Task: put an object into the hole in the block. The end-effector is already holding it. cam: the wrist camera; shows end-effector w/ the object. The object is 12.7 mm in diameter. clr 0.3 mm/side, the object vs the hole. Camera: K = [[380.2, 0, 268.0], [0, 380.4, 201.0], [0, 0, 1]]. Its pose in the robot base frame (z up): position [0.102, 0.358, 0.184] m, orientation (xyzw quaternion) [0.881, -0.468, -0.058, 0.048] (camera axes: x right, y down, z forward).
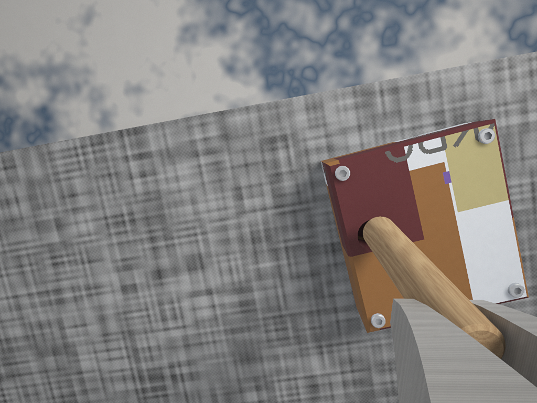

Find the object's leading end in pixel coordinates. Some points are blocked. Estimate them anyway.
(378, 231)
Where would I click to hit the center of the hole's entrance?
(373, 235)
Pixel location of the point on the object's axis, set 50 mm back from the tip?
(432, 297)
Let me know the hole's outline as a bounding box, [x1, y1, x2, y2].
[357, 219, 390, 250]
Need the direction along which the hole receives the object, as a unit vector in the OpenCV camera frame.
[0.06, -0.14, 0.99]
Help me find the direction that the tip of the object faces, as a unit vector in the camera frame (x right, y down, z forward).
[-0.01, -0.28, 0.96]
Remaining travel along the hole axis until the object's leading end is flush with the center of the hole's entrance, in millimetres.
7.7 mm
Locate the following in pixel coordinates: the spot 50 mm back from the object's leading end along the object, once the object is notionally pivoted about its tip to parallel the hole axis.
(422, 272)
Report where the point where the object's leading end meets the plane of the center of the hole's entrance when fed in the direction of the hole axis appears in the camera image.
(374, 227)
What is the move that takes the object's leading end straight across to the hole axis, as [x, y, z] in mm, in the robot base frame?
[-2.8, -1.9, 0.0]
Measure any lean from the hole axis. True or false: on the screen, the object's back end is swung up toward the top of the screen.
False
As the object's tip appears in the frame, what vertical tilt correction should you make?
Tip tilted down
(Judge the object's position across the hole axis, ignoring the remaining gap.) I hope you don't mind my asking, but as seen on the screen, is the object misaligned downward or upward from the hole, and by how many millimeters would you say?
Upward, 3.4 mm
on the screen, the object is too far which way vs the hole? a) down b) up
b
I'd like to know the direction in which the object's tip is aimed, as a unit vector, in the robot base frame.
[0.08, 0.13, -0.99]
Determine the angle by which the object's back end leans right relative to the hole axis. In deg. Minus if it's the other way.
4
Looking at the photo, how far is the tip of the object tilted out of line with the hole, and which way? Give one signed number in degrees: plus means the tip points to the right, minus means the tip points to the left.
-4°
